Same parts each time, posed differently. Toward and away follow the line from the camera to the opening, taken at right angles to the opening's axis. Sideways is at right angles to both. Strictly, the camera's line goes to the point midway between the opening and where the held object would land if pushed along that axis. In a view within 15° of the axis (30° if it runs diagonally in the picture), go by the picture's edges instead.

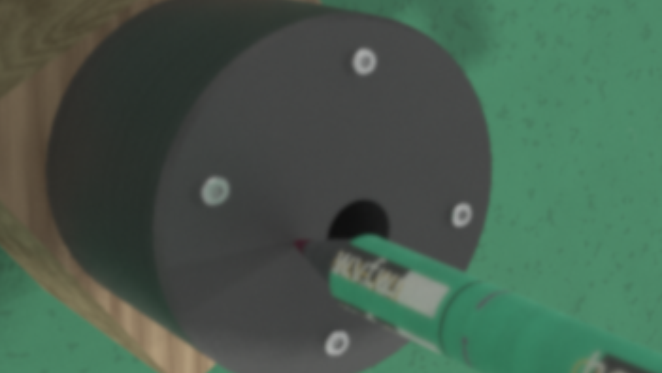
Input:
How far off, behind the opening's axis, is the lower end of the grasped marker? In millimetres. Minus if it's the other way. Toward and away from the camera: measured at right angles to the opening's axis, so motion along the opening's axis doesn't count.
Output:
-10.3

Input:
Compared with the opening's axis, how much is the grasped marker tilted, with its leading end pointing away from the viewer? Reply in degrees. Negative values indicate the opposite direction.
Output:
-3

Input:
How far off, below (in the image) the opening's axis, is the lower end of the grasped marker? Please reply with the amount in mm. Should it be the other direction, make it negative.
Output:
5.2

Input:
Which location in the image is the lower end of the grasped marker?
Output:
(296, 242)

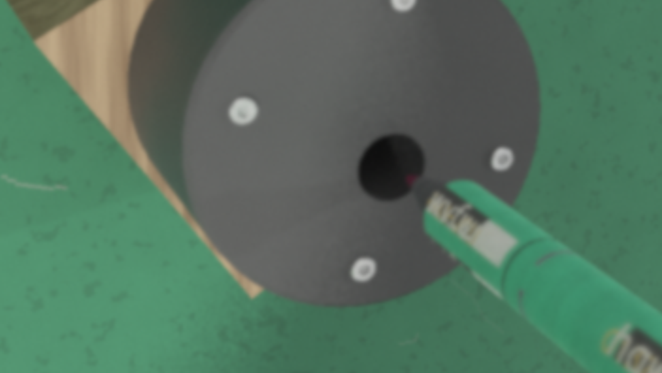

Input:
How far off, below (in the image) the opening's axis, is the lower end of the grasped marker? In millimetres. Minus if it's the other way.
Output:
1.6

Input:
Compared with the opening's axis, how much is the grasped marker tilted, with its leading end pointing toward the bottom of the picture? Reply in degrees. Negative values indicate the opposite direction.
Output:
-2

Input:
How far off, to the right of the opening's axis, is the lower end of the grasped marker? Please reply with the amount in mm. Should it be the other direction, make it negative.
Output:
2.1

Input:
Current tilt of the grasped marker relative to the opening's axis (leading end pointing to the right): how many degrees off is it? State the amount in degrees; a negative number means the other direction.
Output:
-2

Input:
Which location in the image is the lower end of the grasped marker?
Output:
(409, 177)

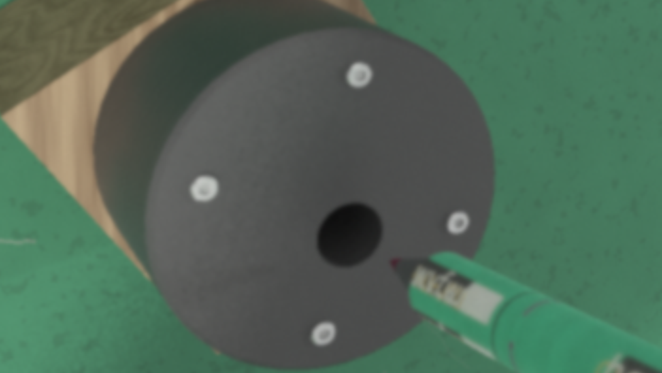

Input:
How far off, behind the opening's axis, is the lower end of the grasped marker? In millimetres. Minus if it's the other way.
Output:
3.1

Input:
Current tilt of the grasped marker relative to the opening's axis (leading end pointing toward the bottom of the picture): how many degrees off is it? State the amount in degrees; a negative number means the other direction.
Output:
6

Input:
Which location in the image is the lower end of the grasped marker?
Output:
(392, 261)

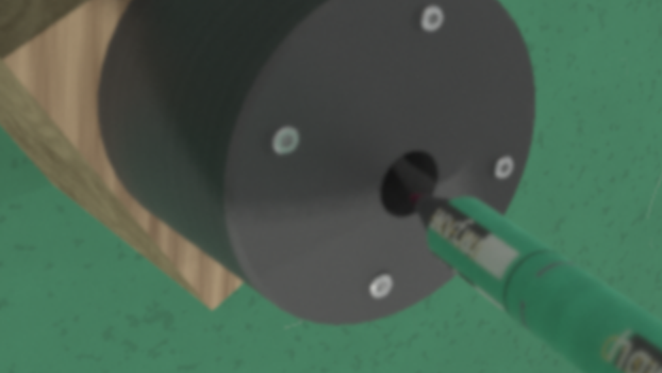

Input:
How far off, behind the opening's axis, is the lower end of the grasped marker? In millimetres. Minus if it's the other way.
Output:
2.0

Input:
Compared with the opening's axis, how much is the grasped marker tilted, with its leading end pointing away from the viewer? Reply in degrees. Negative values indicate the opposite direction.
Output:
13

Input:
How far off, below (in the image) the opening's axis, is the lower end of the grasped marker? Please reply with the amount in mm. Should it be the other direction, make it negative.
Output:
1.6

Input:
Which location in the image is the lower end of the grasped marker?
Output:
(413, 197)

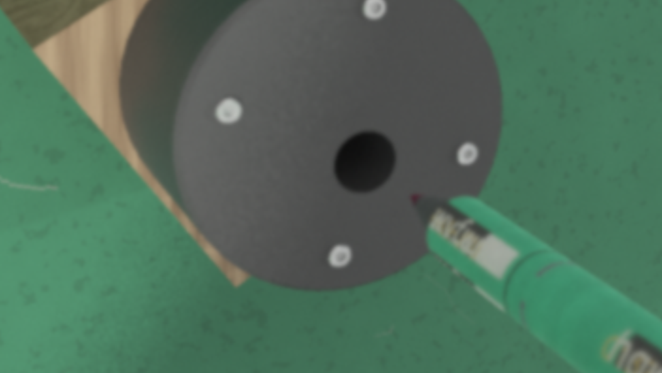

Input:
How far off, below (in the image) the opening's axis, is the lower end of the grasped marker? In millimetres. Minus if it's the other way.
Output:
0.0

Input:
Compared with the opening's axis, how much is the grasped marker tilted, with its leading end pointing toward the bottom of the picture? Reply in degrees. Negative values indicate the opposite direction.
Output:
0

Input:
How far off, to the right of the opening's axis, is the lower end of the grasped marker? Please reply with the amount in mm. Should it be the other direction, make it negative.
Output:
0.0

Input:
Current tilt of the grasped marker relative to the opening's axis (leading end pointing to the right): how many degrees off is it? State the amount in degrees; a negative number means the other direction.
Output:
0

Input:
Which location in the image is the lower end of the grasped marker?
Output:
(413, 197)
